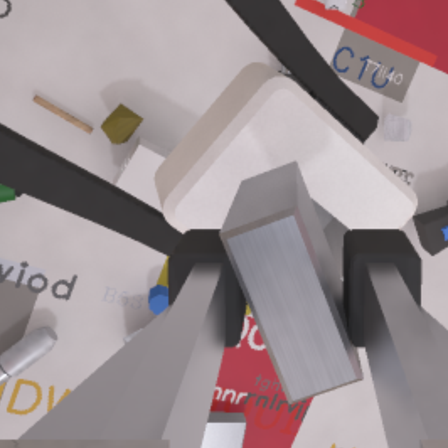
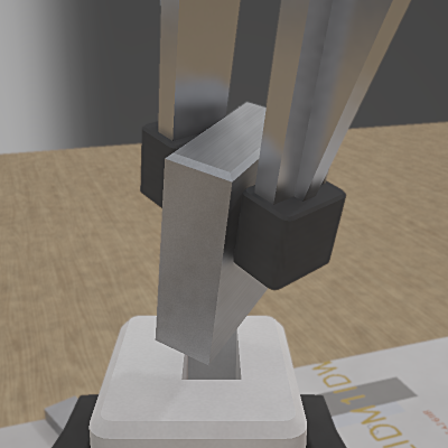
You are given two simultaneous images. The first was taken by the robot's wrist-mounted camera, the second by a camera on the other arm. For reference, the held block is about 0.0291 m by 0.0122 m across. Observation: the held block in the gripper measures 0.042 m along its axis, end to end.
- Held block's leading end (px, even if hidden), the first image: (293, 233)
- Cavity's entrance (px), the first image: (311, 232)
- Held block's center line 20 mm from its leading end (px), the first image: (293, 262)
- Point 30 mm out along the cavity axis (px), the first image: (359, 291)
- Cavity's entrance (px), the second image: (211, 347)
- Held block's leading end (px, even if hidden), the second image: (216, 314)
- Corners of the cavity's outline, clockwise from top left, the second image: (187, 320), (236, 320), (241, 379), (181, 379)
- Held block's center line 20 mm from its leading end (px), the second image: (226, 237)
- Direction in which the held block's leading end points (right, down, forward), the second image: [-0.09, 0.82, 0.57]
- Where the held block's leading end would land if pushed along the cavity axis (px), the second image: (216, 369)
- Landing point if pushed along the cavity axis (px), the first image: (277, 210)

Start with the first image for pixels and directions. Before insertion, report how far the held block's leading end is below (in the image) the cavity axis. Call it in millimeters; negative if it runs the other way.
-6.5

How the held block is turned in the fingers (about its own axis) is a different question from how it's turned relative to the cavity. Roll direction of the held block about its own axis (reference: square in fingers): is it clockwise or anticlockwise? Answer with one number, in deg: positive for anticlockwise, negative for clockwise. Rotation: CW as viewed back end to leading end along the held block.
+21

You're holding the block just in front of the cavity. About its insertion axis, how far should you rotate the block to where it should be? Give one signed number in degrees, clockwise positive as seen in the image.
-28°

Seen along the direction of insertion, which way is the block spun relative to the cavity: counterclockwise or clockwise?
It's spun clockwise.

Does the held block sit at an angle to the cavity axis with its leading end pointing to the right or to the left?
Right

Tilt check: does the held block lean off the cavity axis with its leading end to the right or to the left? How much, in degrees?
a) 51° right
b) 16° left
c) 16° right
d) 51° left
c

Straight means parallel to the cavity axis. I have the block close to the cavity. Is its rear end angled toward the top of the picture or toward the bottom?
Top

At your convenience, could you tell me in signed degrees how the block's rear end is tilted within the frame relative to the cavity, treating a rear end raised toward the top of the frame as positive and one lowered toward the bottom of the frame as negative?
+8°

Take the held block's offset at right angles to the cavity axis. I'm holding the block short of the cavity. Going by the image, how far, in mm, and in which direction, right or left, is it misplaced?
8.4 mm, left

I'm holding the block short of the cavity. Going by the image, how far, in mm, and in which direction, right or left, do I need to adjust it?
8.4 mm, right

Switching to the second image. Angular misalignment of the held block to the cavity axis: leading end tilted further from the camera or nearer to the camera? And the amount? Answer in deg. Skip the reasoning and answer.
18° further

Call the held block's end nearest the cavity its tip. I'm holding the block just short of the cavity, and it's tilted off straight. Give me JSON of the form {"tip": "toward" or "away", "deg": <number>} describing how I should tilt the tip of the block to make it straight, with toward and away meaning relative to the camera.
{"tip": "toward", "deg": 18}
